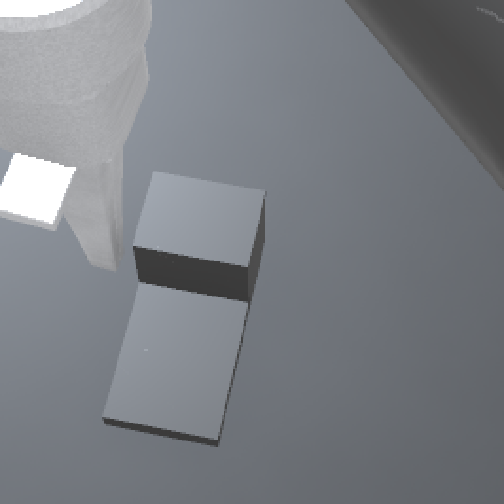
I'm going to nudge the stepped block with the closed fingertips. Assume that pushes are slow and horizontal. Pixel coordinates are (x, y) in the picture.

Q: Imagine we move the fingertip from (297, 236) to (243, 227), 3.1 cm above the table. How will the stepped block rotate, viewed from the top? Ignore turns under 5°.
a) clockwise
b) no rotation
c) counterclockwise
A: c
